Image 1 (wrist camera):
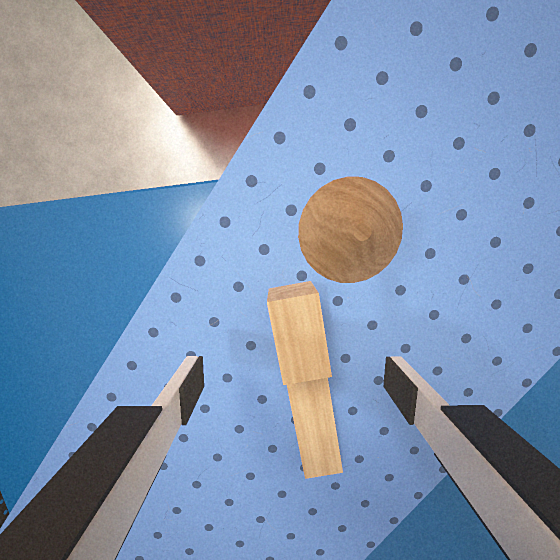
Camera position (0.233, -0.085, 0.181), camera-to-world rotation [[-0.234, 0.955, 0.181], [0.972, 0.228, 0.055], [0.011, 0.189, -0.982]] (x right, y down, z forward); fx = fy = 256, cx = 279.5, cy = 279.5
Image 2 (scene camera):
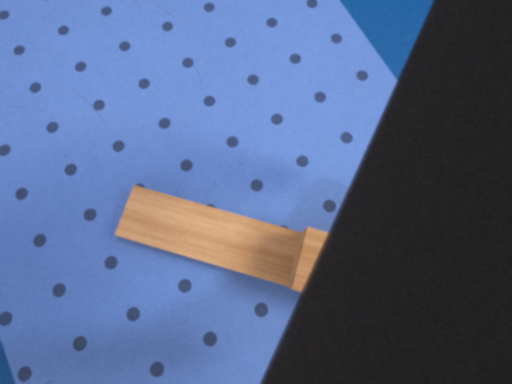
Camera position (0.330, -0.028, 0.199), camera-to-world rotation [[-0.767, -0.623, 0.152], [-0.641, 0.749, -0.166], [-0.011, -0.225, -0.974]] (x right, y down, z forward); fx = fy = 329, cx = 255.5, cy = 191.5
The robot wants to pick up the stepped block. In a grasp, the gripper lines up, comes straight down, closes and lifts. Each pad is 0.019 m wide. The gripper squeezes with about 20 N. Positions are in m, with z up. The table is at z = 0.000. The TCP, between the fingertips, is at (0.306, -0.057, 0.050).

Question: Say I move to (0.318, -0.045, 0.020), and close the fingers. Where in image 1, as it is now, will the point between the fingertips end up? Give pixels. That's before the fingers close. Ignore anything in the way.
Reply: (303, 366)

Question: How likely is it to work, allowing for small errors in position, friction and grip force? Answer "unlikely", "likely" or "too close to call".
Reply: likely

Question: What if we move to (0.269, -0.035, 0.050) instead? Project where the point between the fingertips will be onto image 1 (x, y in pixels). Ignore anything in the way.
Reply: (350, 319)

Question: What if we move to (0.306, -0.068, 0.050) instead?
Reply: (275, 367)
